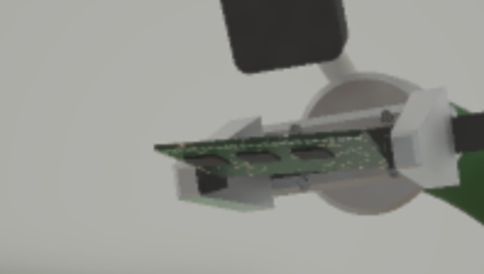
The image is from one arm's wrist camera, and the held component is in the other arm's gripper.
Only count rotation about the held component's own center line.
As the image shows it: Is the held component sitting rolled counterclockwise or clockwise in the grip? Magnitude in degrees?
clockwise, 4.4°

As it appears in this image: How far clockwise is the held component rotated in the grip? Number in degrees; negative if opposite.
+4.4

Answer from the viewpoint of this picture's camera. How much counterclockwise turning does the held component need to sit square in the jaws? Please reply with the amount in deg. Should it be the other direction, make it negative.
+4.4
